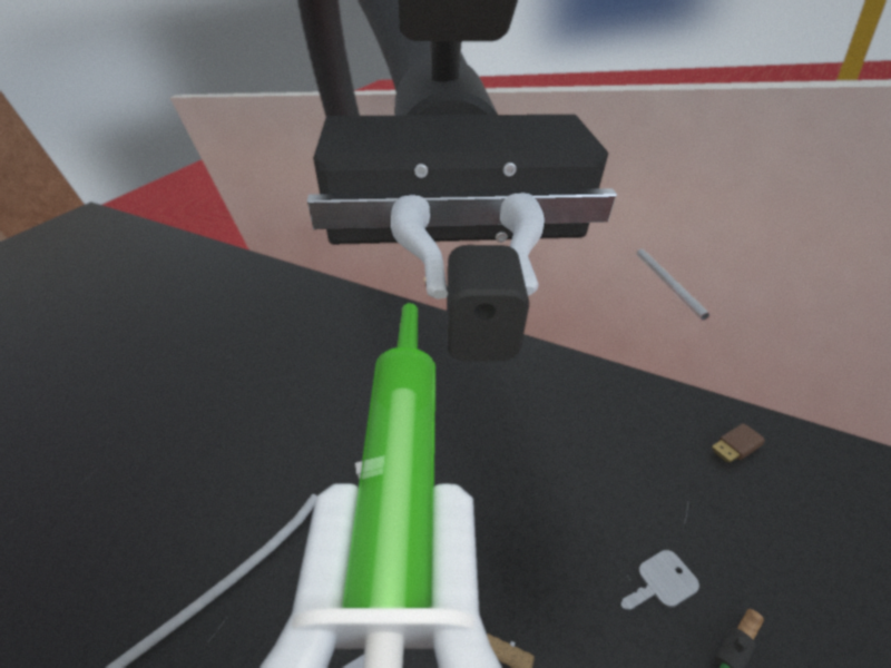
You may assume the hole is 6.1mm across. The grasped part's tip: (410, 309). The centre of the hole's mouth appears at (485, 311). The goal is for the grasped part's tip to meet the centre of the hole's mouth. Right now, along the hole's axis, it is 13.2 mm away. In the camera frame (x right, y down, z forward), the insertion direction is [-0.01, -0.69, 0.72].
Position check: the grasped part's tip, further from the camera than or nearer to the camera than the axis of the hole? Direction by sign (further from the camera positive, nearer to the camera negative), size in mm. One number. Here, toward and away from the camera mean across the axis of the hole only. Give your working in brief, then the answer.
Tip at (410, 309), hole at (485, 311)
Gap along the axis ≈ 13.2 mm
Pushed straight in, it lands at (412, 275)
Its miss has a component of 37.9 px nearer to the camera
Scale that way ≈ 2.91 px/mm
Offset = 37.9 / 2.91 = 13.0 mm
Answer: -13.0
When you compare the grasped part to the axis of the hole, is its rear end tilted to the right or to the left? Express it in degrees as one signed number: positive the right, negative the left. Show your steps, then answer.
Tip at (410, 309)
50 mm back along its center line: (394, 516)
If it were straight, that would be at (395, 516)
The difference has a component of 1.4 px to the left
At about 6.33 px/mm, that's 1.4 / 6.33 = 0.2 mm
Its rear end leans asin(0.2 / 50) = 0° that way
Answer: 0
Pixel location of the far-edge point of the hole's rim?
(484, 319)
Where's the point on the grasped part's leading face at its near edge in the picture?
(409, 303)
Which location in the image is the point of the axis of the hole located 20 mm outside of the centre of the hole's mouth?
(491, 365)
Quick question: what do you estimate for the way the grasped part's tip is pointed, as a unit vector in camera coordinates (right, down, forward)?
[-0.01, -0.70, 0.72]
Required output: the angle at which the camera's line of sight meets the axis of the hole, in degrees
41°
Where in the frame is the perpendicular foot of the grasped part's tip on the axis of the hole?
(488, 345)
